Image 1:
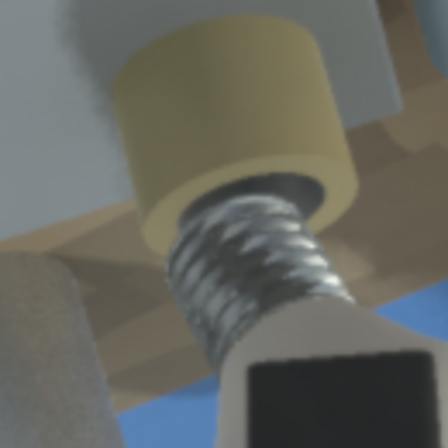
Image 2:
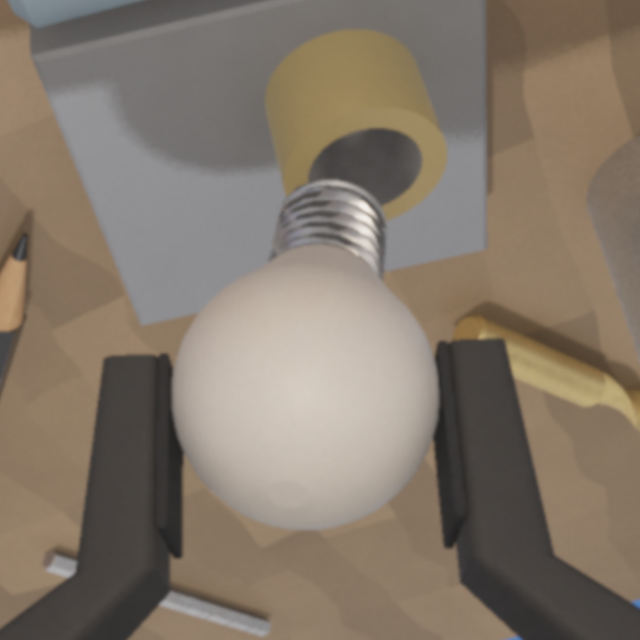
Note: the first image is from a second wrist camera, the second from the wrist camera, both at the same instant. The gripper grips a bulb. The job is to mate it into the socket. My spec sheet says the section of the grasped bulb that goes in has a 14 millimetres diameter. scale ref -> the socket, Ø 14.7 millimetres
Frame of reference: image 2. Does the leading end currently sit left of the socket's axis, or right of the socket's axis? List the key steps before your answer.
Leading end at (333, 222), socket at (365, 171)
Gap along the axis ≈ 5.5 mm
Pushed straight in, it lands at (324, 191)
Its miss has a component of 44.5 px left
Scale that way ≈ 7.92 px/mm
Offset = 44.5 / 7.92 = 5.6 mm
So: left
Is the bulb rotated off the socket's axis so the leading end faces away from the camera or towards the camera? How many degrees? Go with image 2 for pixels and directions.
away, 16 deg
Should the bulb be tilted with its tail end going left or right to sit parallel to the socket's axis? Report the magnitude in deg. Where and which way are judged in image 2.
right, 13 deg
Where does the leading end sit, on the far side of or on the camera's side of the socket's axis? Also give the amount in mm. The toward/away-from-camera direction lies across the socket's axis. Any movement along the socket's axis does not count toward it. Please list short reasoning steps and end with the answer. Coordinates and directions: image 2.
Image 2: leading end at (333, 222), socket at (365, 171)
Image 1: leading end at (232, 247), socket at (251, 211)
Let g be the gap along the axis, d the offset away from image 2's camera, and s the offset to the right in image 2
s ≈ -5.6 mm
In image 2 it looks 4.9 mm out along the axis: 0.73 g + 0.68 d + 0.02 s = 4.9
In image 1 it looks -2.5 mm across the axis (right is positive): -0.98 d + 0.19 s = -2.5
Solving: g = 5.5 mm, d = 1.5 mm
So: far side, 1.5 mm
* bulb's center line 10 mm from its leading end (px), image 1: (277, 324)
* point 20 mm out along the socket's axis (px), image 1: (303, 404)
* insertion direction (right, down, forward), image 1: [-0.24, -0.91, 0.34]
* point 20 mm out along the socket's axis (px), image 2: (401, 292)
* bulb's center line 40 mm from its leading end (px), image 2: (293, 459)
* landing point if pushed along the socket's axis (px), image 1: (218, 195)
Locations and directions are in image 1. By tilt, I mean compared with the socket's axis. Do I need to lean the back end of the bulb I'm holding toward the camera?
No.
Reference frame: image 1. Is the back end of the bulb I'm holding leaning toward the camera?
Yes.
